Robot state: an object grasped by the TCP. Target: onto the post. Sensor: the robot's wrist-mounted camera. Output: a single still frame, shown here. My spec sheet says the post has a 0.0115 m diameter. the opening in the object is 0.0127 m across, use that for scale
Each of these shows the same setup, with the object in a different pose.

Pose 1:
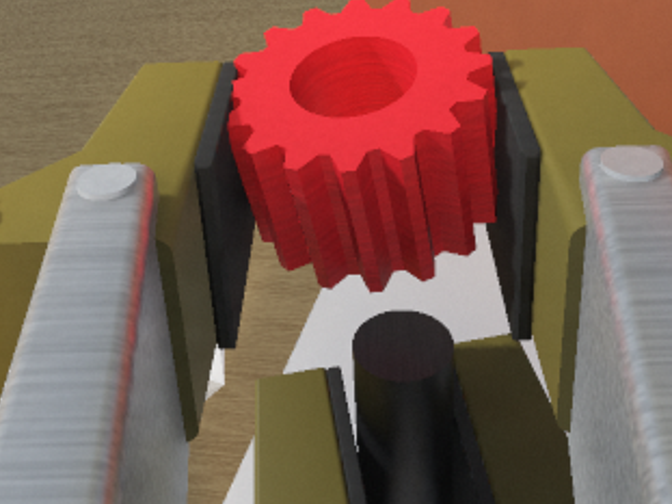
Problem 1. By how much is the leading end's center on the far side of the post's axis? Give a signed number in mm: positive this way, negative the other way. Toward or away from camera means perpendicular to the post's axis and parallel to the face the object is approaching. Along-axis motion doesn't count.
4.2

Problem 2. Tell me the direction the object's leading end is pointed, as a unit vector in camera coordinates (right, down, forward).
[0.18, 0.78, 0.60]

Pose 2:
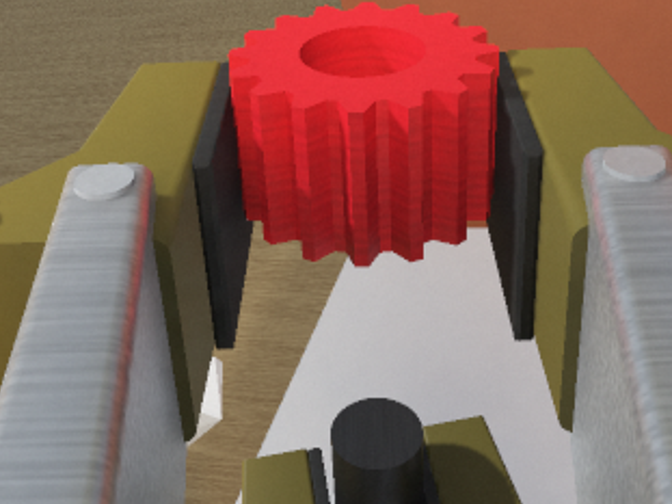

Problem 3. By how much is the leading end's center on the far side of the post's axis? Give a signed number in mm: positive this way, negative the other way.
0.0

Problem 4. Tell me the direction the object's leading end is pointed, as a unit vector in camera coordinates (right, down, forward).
[0.05, 0.91, 0.42]

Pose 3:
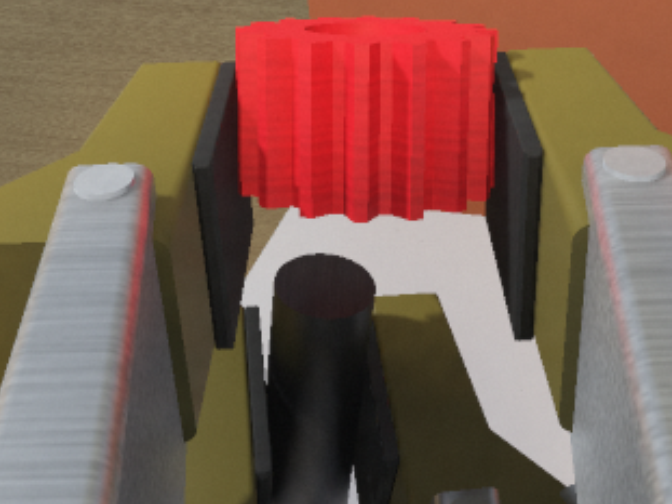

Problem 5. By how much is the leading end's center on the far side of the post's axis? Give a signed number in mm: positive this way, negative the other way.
0.3

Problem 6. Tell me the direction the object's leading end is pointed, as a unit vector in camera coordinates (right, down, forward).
[0.00, 0.99, 0.15]

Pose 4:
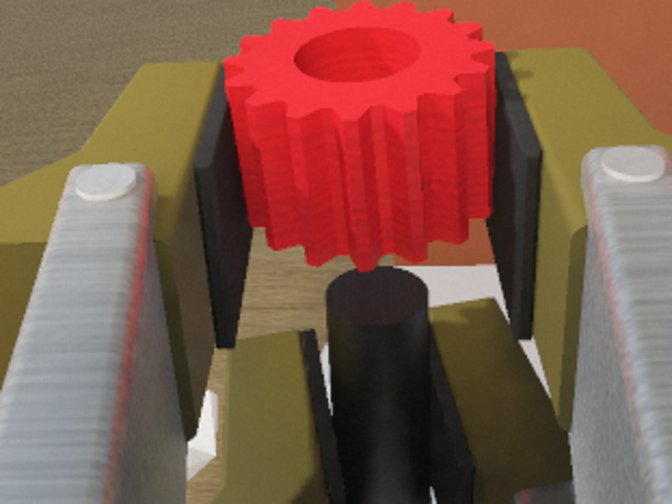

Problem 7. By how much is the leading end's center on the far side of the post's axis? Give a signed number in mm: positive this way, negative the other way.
1.7

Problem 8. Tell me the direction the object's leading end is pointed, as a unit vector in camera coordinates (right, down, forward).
[0.09, 0.89, 0.44]

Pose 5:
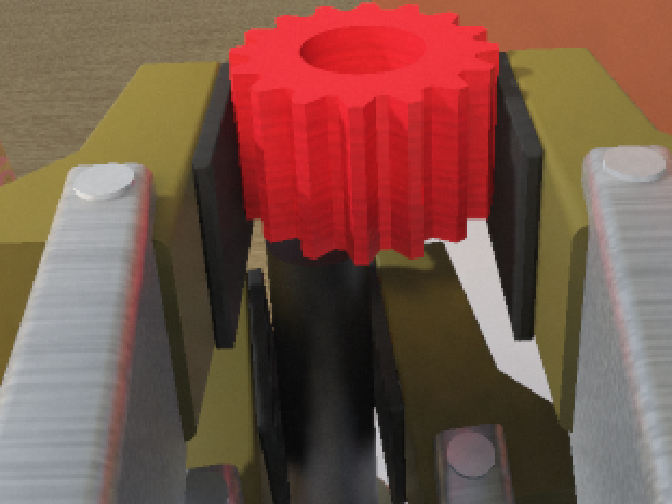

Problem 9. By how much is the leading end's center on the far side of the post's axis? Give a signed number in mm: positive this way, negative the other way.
-1.0

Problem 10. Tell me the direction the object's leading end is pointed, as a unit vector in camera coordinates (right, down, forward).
[0.04, 0.91, 0.40]

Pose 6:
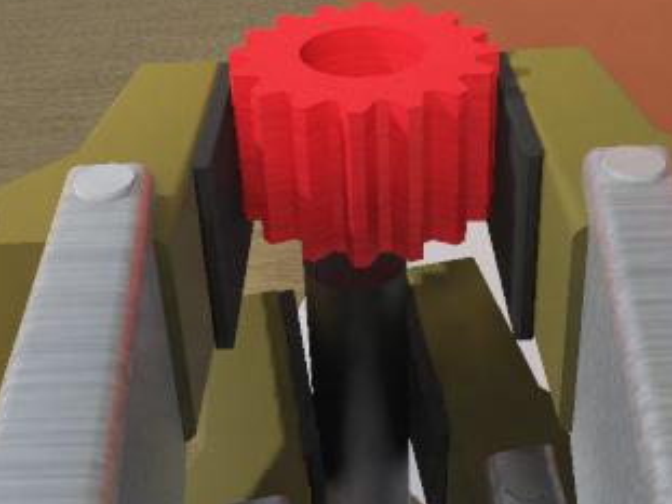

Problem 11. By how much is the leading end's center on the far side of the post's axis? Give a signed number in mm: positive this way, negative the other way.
0.9

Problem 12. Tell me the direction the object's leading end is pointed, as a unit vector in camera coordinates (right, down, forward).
[0.04, 0.91, 0.42]

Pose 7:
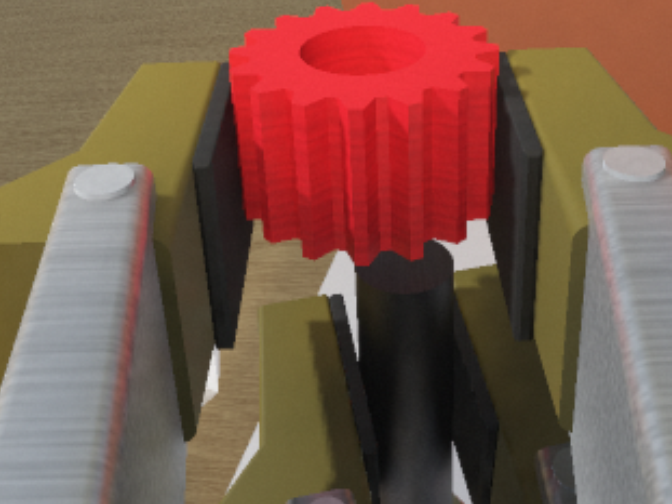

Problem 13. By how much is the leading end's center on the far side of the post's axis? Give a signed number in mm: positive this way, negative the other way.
-3.1

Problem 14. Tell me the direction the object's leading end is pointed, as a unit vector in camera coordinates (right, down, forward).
[0.05, 0.91, 0.41]
